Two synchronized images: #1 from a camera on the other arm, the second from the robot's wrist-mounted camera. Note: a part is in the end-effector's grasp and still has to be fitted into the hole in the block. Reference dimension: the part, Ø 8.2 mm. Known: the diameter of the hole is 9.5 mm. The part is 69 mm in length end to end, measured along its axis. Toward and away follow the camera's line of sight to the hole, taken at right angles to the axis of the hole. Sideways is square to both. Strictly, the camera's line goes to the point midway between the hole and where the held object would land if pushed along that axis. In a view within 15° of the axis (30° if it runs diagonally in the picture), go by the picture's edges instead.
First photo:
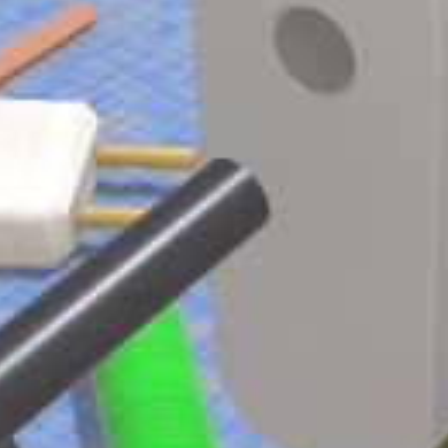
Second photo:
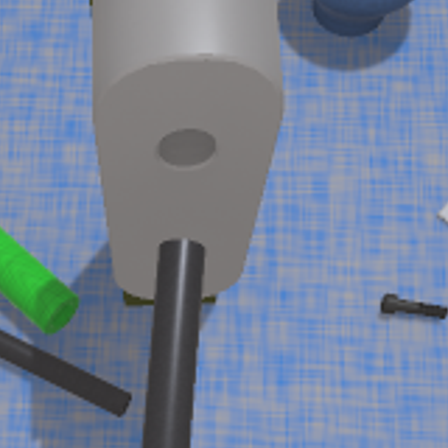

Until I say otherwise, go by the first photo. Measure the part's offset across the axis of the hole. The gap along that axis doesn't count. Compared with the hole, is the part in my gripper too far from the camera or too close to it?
It's too far from the camera.

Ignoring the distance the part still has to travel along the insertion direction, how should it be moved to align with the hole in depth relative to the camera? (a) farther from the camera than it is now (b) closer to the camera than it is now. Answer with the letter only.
b

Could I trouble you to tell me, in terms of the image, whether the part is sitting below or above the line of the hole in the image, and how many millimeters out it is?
Below, 5.9 mm

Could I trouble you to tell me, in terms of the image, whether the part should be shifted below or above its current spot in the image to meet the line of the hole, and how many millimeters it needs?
Above, 5.9 mm

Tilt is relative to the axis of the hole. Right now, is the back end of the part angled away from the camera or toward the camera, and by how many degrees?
Away from the camera, 8 degrees
